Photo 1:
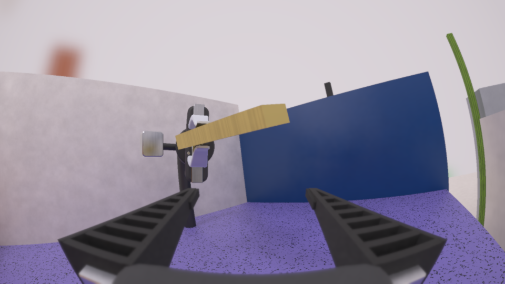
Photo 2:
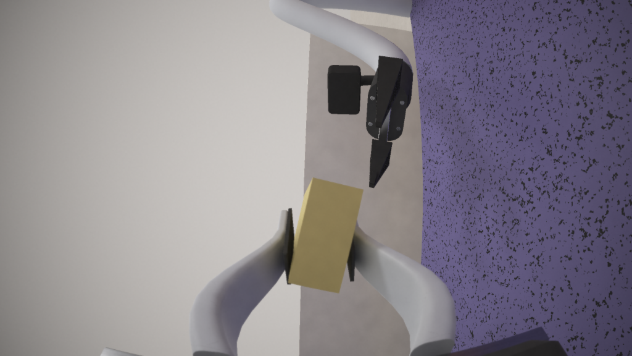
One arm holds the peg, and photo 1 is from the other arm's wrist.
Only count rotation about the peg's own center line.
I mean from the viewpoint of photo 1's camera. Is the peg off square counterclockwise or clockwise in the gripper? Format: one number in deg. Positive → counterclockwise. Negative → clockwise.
15.8

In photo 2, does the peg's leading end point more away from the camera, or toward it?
away
